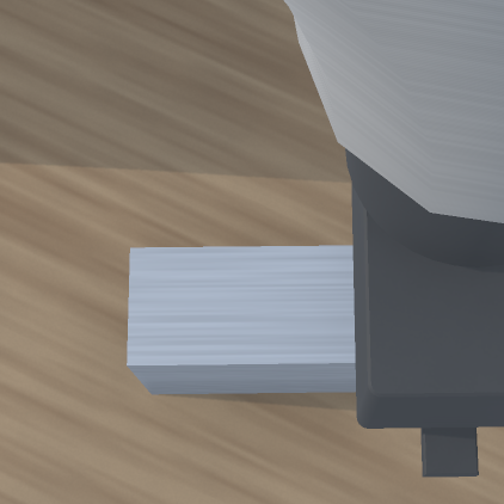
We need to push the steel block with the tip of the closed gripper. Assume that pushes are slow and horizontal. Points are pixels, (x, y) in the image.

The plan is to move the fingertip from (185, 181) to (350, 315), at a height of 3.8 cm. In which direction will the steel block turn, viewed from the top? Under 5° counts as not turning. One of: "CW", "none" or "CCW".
CW
